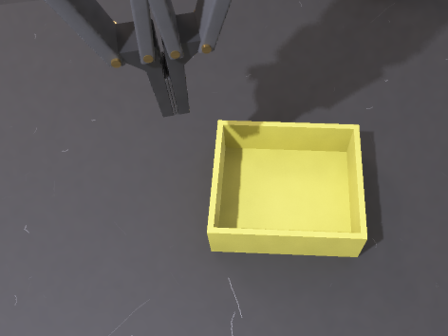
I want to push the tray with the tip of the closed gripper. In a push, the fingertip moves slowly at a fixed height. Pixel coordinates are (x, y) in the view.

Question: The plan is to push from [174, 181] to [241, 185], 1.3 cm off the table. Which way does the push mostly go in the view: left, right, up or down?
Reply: right

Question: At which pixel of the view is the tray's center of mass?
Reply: [285, 190]

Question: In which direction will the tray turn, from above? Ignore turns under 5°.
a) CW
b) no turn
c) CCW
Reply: b
